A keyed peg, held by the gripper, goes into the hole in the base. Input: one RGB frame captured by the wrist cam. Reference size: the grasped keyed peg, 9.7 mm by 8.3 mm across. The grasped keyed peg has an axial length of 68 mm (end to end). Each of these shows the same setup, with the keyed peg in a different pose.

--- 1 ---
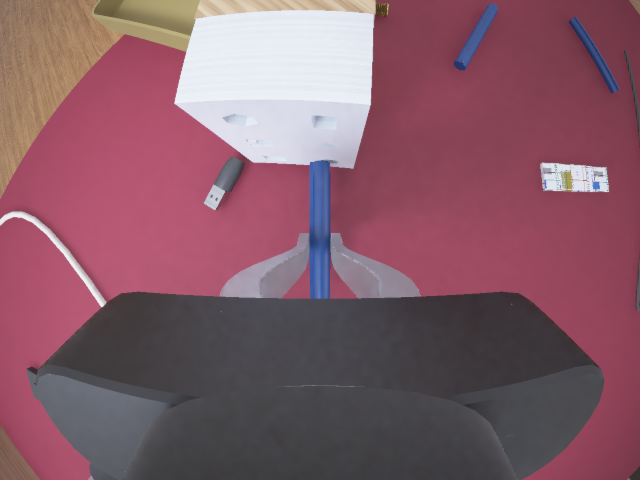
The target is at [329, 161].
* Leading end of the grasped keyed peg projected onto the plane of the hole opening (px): [321, 161]
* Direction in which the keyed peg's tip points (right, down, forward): [0.00, -1.00, -0.04]
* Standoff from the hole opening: 0 mm

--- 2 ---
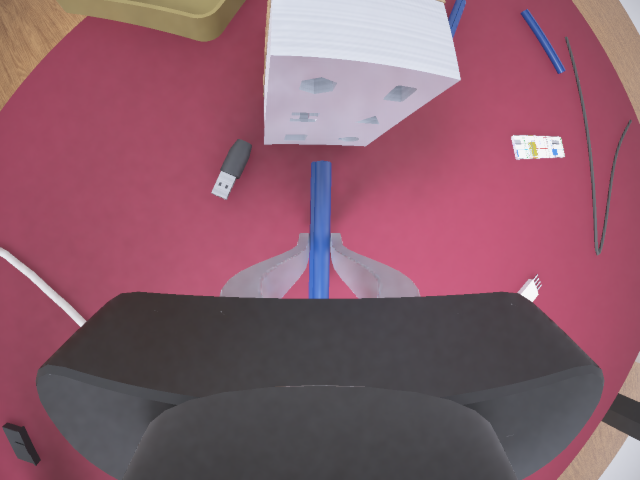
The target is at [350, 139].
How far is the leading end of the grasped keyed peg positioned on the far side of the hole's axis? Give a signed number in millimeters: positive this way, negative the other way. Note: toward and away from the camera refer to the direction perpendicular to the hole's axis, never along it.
1
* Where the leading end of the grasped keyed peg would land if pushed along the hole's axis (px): [322, 140]
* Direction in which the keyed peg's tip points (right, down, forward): [0.02, -1.00, -0.02]
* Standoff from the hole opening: 11 mm

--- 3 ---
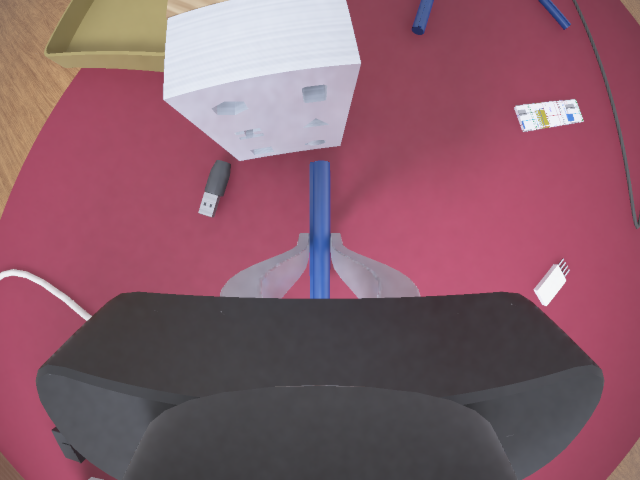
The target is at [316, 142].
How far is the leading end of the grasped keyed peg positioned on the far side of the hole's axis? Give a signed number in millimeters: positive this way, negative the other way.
2
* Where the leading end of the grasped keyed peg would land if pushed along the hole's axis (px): [318, 143]
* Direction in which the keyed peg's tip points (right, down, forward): [0.00, -1.00, -0.04]
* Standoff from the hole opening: 9 mm

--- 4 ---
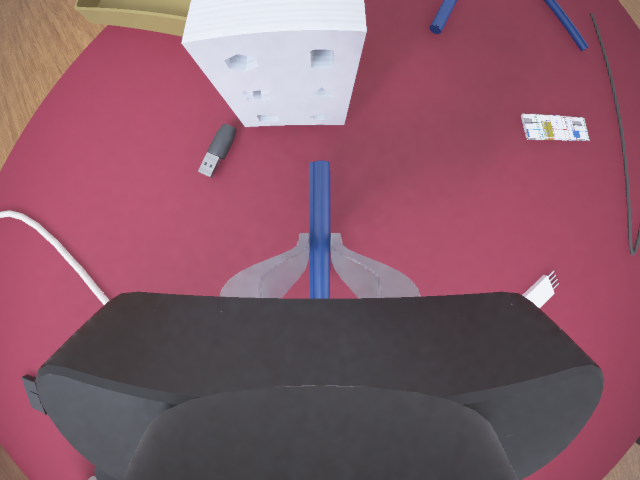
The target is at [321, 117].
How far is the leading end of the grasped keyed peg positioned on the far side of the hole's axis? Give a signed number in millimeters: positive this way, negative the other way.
0
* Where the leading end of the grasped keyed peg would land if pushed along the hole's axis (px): [321, 117]
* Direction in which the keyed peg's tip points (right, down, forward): [0.00, -1.00, -0.04]
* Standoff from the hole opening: 23 mm

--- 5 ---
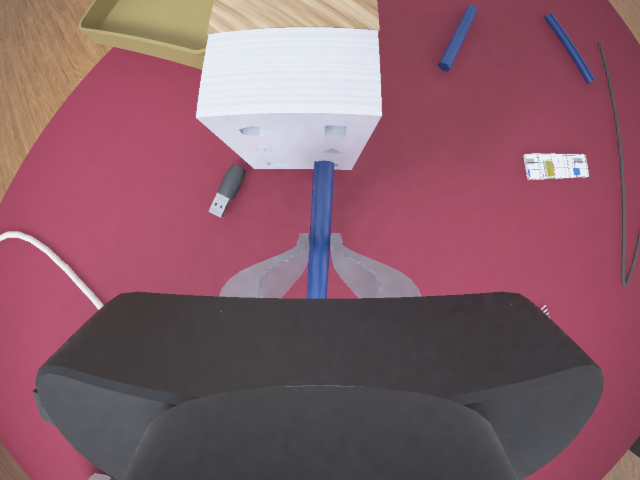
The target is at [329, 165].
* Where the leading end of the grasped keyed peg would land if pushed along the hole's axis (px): [325, 161]
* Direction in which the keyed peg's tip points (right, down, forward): [0.06, -1.00, -0.04]
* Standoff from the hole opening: 0 mm

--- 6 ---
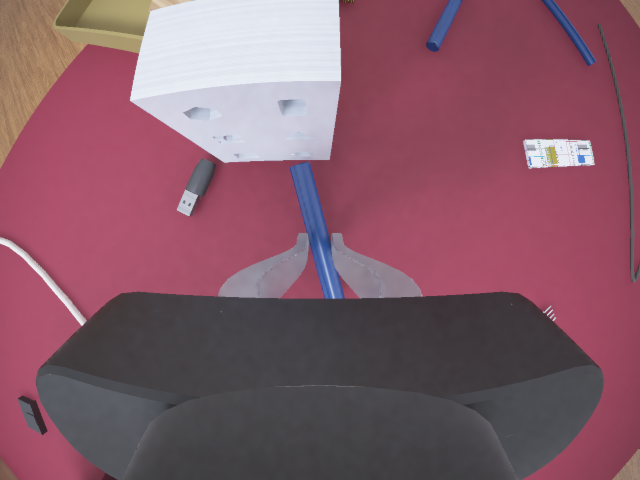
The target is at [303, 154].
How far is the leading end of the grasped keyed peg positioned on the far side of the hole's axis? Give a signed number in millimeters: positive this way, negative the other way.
5
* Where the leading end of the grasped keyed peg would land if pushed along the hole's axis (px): [301, 156]
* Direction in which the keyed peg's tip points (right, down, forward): [-0.25, -0.96, -0.16]
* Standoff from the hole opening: 3 mm

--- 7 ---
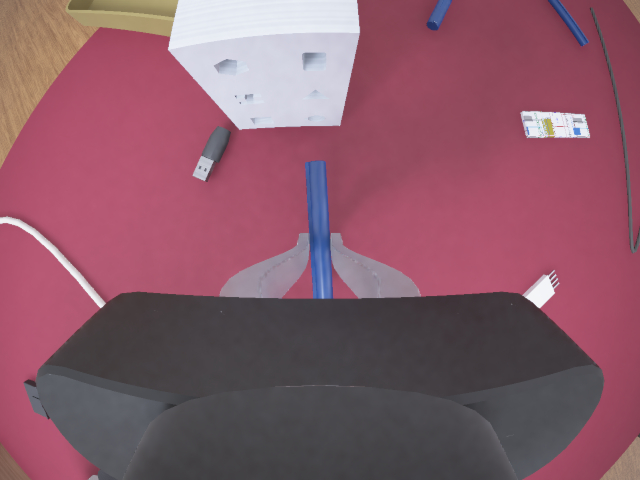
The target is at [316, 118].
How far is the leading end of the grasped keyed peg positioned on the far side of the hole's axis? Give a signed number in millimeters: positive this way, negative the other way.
0
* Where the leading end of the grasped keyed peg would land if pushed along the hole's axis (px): [316, 118]
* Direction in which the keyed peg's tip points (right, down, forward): [-0.06, -0.99, -0.12]
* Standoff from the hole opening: 21 mm
